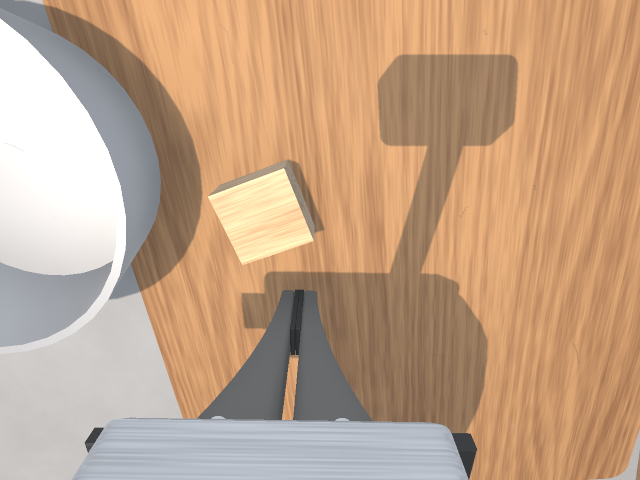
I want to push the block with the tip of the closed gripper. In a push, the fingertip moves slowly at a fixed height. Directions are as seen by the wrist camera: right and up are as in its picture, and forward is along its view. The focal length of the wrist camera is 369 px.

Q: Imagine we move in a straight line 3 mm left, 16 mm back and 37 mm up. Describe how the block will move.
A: It slides, and turns counterclockwise by about 10° (seen from above).
